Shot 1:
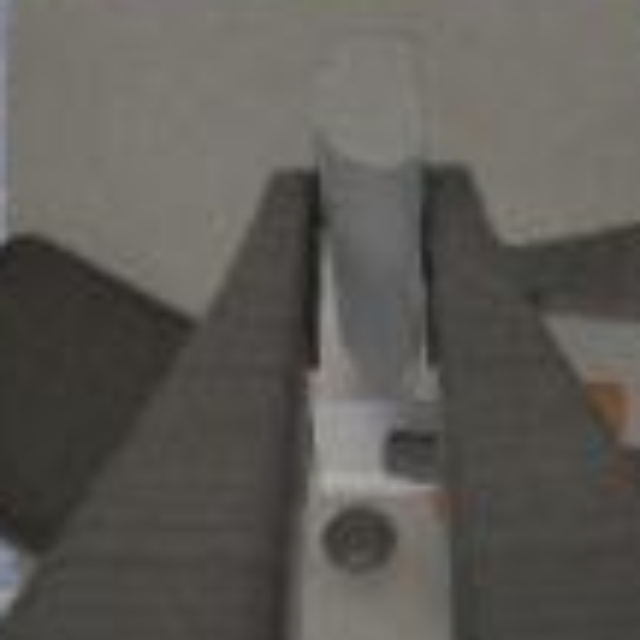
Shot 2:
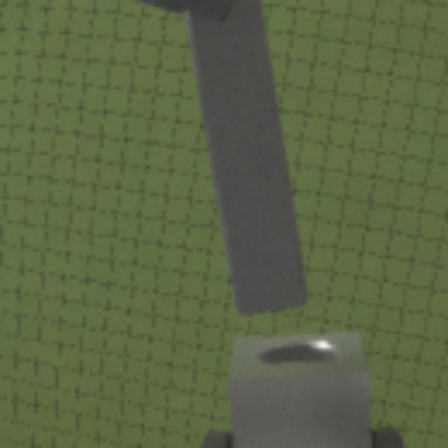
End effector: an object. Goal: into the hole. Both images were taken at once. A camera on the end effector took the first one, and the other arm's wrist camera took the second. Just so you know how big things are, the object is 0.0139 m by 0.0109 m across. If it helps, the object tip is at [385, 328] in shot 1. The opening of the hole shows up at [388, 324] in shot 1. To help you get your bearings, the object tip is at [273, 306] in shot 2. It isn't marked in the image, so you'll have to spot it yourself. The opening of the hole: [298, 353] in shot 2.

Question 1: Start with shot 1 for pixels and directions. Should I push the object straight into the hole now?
No. Swing the object's tail end 7.0° away from the viewer, pivoting on its tip. Move the object 4.4 mm away from the viewer. Then slide it straight in.
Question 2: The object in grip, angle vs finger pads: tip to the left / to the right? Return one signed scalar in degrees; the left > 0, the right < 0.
+1.0
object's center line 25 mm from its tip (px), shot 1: [384, 281]
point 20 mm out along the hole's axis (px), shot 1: [385, 273]
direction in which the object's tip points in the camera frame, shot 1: [0.00, 0.45, 0.89]
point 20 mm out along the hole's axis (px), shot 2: [294, 250]
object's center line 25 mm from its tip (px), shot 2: [250, 175]
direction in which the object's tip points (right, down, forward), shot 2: [0.15, 0.94, 0.31]
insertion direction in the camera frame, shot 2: [0.03, 0.95, 0.30]
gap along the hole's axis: 9.5 mm
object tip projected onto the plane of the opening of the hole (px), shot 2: [275, 354]
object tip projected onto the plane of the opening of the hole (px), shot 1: [387, 350]
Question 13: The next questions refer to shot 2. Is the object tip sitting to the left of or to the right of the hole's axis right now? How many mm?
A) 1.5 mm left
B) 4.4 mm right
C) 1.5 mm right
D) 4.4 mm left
D
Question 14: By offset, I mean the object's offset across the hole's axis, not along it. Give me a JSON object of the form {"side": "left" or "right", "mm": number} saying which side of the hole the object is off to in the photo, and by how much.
{"side": "left", "mm": 4.4}
